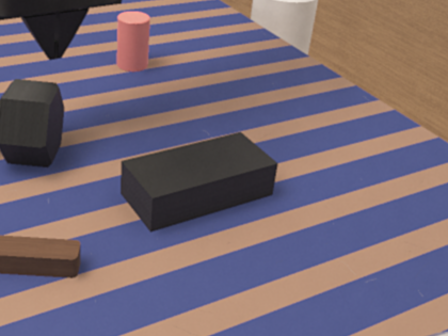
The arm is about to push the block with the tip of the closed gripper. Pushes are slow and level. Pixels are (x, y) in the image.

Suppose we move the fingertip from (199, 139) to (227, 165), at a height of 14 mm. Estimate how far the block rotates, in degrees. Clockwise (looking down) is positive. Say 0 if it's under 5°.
19
